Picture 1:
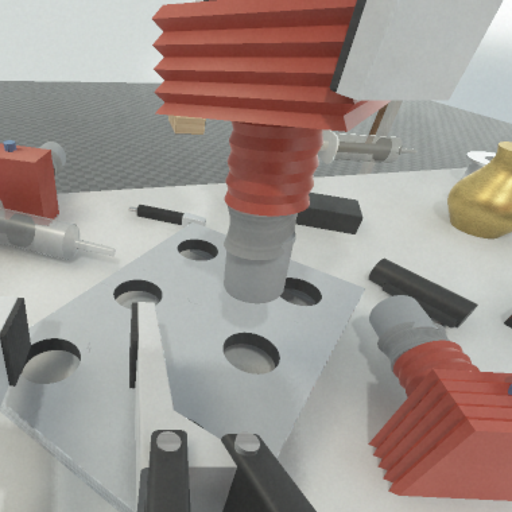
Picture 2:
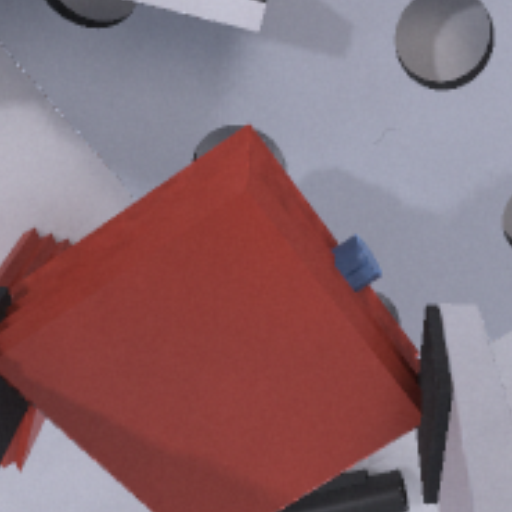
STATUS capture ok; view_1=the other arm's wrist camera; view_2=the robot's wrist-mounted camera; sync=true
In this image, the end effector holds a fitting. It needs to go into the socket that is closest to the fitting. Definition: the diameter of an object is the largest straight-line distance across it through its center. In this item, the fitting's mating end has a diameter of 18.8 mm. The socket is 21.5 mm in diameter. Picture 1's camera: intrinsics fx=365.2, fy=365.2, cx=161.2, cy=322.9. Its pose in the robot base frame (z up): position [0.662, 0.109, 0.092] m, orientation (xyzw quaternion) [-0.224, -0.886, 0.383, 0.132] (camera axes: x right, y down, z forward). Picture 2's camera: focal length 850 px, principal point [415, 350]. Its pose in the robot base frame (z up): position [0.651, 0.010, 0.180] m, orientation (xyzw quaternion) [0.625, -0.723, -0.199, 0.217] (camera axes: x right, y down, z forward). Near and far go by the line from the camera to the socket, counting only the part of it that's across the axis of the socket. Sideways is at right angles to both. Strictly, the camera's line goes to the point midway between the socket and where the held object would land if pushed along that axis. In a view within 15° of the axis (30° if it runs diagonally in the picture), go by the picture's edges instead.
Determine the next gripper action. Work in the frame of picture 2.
Tilt the fitting's rear end 4 degrees left and 5 degrees away from the camera, pivoting on its tip. Shift the fitting 6 mm away from the camera. Then slide it straight in.

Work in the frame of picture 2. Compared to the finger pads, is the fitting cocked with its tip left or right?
Left
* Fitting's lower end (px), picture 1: [252, 287]
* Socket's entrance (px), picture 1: [251, 352]
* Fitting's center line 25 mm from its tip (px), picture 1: [264, 211]
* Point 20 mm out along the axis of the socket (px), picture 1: [264, 311]
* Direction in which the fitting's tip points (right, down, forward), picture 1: [0.03, 0.78, 0.62]
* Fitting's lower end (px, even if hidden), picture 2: [233, 201]
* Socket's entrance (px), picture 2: [240, 170]
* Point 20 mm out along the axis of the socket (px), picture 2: [230, 207]
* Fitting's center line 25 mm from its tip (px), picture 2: [230, 253]
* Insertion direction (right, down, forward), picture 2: [-0.06, -0.56, 0.83]
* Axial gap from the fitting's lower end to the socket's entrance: 30 mm
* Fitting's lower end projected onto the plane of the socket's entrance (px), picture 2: [248, 146]
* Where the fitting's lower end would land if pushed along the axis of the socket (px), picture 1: [234, 351]

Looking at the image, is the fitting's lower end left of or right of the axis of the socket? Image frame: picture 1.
Left

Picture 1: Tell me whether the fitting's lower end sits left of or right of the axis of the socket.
Left
